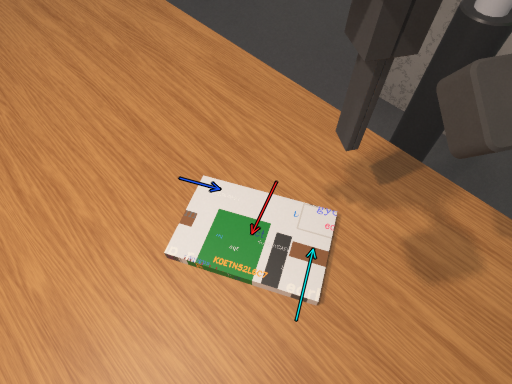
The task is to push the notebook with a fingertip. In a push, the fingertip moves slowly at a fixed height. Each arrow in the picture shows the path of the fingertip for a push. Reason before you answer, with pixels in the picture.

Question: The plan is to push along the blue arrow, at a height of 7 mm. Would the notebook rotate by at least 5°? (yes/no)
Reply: Center of mass: (254, 234)
Path: (179, 178) to (219, 189)
Looking along the push, its line passes 37 mm left of the center of mass.
Pushing on the left turns it clockwise.
Answer: yes
